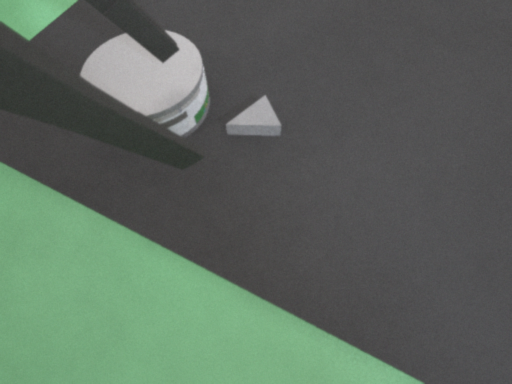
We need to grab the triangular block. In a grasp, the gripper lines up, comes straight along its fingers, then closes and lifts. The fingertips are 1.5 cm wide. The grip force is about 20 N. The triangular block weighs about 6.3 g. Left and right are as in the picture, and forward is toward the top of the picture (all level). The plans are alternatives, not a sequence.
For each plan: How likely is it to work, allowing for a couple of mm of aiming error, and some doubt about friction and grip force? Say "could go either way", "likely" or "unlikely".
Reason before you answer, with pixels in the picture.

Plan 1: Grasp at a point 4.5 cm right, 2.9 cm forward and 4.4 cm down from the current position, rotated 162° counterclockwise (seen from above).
Open fingertips: (257, 157) and (261, 76)
Their height above the table: 1.1 cm
Way in: clear.
The fingers overlap it by 0.6 cm from their tips.
Width at the pads: 2.8 cm
Once gripped, the pads press on it head-on.
Weight: about 6.3 g
Center of mass: (257, 120)
The pads can hold that.
Answer: likely

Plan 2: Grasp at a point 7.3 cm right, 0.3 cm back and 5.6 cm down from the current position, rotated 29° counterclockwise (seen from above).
Open fingertips: (261, 128) and (339, 190)
Their height above the table: -0.1 cm
Way in: a finger hits the triangular block at (244, 124).
Answer: unlikely
